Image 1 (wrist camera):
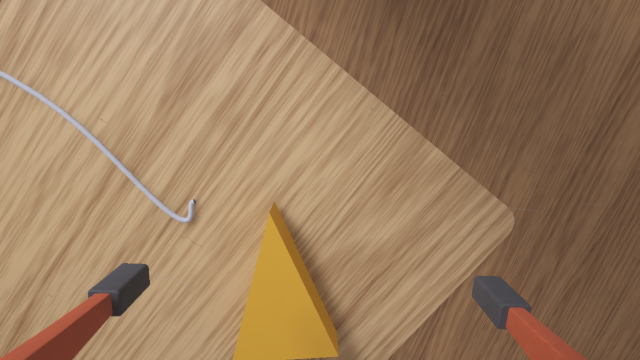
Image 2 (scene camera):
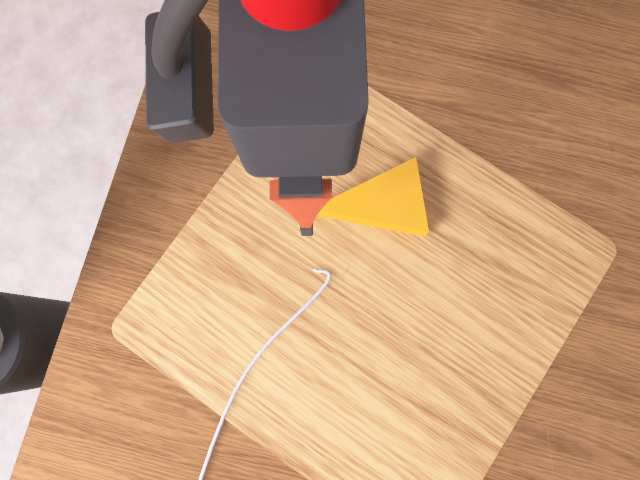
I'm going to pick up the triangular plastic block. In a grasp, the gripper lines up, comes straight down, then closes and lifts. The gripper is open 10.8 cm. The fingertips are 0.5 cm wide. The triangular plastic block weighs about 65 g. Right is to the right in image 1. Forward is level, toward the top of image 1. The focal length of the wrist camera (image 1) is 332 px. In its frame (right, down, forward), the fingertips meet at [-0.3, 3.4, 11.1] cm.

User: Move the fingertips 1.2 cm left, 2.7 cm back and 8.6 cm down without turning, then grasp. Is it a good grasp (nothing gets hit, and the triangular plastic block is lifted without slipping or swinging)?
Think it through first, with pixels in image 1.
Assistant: Open fingertips: [205, 245] and [383, 251]
Their height above the table: 1.2 cm
Way in: clear.
The fingers overlap it by 1.1 cm from their tips.
Width at the pads: 1.8 cm
Once gripped, the pads press on it about 20° from head-on.
Weight: about 65 g
Center of mass: [282, 303], 3.8 cm horizontally from the middle of where it's gripped
The pads can hold that.
Answer: Yes.
